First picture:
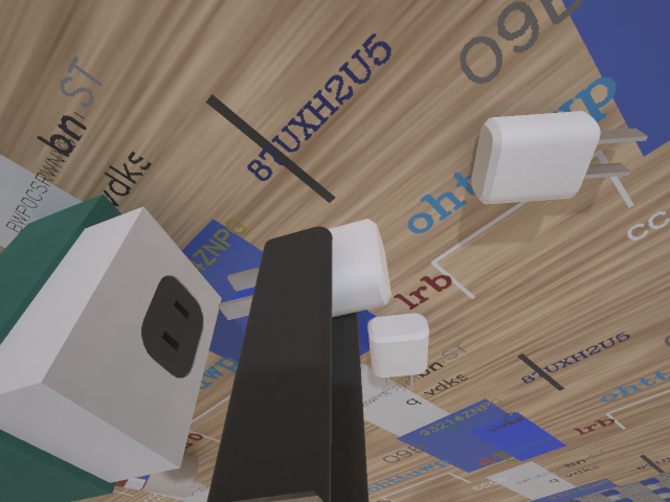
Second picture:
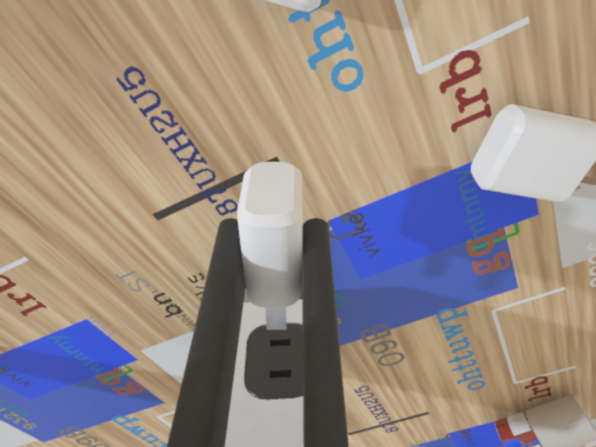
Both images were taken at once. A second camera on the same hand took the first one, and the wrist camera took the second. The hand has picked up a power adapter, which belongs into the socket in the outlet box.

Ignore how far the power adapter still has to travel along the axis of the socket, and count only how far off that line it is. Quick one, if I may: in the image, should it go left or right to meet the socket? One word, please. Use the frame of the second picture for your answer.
left
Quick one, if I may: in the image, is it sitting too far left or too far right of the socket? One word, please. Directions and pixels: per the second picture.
right
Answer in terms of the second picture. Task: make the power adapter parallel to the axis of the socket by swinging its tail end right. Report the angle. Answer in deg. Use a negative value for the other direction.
-2
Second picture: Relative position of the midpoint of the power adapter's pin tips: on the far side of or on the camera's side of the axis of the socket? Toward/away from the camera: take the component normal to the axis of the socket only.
far side
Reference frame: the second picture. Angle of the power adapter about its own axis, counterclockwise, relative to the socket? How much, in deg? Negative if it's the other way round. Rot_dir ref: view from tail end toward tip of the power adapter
-2
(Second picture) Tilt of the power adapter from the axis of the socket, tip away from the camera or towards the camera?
away
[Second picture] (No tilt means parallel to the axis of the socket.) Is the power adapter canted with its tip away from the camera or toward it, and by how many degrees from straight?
Tip away from the camera, 2°
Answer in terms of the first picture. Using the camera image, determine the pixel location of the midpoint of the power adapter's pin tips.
(227, 297)
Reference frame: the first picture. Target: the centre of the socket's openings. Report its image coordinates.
(176, 324)
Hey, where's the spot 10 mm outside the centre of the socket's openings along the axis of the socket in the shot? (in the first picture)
(203, 316)
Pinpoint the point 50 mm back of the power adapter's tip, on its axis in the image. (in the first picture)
(378, 259)
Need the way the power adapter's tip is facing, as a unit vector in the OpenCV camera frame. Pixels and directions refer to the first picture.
[-0.95, 0.25, 0.20]
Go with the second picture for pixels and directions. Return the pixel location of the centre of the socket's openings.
(280, 357)
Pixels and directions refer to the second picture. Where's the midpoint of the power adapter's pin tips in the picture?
(277, 312)
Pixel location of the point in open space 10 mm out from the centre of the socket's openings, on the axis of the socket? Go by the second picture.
(278, 340)
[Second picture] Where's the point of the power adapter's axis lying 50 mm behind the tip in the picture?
(271, 190)
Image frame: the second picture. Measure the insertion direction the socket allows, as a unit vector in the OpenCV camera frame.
[0.04, 0.79, 0.61]
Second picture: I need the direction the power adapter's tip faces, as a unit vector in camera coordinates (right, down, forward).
[0.00, 0.78, 0.63]
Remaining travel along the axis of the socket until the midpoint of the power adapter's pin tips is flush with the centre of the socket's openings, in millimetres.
17.1 mm
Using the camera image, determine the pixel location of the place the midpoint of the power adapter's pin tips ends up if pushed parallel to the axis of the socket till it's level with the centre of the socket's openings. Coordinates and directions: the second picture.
(280, 344)
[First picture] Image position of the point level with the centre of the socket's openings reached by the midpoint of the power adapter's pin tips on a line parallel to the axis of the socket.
(181, 311)
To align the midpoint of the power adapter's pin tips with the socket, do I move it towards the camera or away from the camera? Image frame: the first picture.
towards
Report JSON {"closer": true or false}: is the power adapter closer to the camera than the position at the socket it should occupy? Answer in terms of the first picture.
{"closer": false}
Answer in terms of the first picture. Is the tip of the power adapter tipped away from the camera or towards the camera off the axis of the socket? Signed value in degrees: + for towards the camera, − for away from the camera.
0
